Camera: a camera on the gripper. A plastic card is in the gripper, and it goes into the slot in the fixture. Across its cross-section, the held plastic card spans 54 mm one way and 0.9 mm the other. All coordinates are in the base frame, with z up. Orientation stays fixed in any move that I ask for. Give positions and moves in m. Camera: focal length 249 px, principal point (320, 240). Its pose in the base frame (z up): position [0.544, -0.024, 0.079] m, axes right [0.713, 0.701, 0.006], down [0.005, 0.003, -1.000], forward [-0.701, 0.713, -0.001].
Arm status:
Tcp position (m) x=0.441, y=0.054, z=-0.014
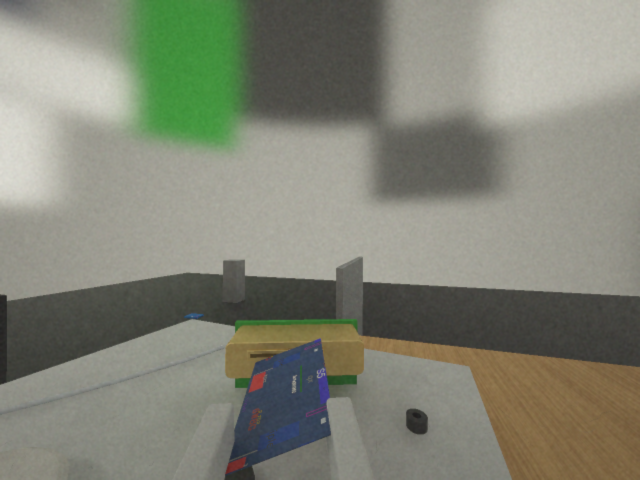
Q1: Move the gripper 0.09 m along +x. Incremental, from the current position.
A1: x=0.090, y=0.000, z=0.000
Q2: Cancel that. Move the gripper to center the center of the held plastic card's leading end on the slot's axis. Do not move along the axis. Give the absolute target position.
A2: x=0.439, y=0.052, z=-0.019
